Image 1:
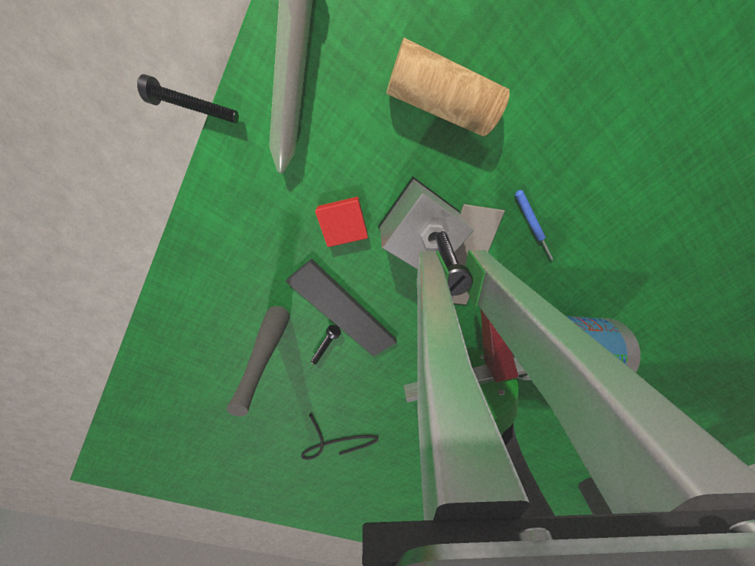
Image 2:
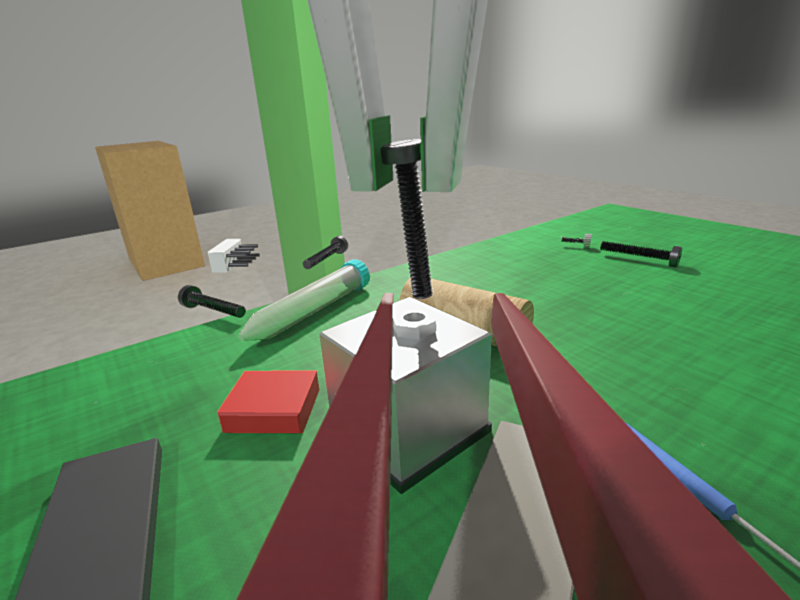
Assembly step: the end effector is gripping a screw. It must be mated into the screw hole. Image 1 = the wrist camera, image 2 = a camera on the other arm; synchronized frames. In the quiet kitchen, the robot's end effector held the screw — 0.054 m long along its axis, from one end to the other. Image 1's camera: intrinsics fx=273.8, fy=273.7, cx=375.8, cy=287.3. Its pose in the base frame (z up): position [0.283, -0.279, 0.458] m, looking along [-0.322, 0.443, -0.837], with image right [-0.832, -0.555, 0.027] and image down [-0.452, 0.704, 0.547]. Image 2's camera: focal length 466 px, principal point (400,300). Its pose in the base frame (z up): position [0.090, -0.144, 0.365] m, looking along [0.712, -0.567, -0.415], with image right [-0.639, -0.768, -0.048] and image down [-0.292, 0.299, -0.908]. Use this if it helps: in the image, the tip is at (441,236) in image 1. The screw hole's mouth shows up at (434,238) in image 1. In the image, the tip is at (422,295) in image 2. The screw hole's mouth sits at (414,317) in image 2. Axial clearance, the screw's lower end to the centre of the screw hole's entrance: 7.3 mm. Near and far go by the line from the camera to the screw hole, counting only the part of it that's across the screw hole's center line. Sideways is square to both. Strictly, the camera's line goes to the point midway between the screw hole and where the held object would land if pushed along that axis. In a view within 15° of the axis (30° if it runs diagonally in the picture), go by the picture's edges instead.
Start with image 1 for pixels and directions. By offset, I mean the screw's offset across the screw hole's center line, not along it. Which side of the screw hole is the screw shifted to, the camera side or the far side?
The camera side, 2.1 mm.
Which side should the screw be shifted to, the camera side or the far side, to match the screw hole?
The far side, 2.1 mm.
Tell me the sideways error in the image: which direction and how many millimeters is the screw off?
Right, 4.2 mm
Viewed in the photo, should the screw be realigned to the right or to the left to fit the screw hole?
Left
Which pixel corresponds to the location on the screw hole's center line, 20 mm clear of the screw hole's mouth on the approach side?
(441,251)
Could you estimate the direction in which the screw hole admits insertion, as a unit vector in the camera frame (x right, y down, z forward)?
[-0.03, -0.55, 0.84]
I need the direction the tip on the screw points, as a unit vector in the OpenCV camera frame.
[0.06, -0.57, 0.82]
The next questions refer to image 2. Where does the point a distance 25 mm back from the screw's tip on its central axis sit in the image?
(414,229)
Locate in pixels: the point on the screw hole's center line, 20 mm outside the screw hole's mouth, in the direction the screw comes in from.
(412,266)
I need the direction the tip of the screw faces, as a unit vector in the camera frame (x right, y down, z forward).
[0.14, 0.90, 0.41]
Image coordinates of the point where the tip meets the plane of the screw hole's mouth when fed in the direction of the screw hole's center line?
(423,312)
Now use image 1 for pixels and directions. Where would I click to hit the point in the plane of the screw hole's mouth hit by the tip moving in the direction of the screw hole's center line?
(438,232)
